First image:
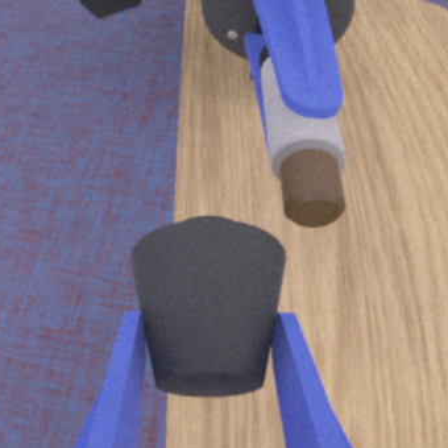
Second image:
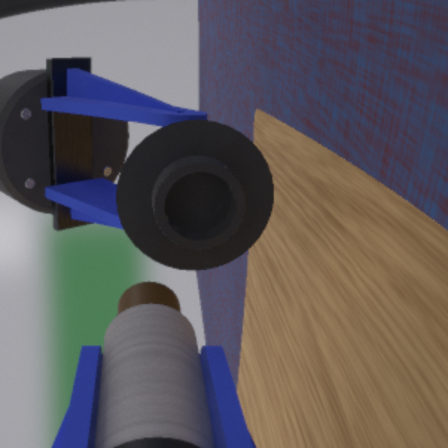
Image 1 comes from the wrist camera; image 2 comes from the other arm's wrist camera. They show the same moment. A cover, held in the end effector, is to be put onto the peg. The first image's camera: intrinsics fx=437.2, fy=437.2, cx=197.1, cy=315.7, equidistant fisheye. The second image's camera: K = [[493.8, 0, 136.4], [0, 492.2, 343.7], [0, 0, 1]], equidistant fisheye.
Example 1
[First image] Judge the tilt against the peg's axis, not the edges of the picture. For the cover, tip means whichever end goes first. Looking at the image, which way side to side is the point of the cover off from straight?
Left

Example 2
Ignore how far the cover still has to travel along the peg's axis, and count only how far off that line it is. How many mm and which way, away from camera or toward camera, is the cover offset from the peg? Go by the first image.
8.9 mm away from the camera.

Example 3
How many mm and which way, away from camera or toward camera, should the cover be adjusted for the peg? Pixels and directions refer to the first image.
8.9 mm toward the camera.

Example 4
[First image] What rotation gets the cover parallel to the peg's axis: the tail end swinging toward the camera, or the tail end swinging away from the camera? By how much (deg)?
0.9° away
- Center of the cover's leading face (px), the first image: [208, 239]
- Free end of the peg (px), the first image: [315, 214]
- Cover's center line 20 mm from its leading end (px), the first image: [208, 296]
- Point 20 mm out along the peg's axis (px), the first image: [322, 274]
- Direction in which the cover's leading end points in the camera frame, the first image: [0.00, -0.93, 0.38]
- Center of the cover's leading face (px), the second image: [200, 207]
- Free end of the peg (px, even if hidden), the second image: [148, 305]
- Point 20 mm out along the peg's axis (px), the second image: [147, 276]
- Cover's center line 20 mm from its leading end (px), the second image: [192, 188]
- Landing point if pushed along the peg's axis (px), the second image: [201, 209]
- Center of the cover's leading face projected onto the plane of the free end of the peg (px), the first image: [208, 234]
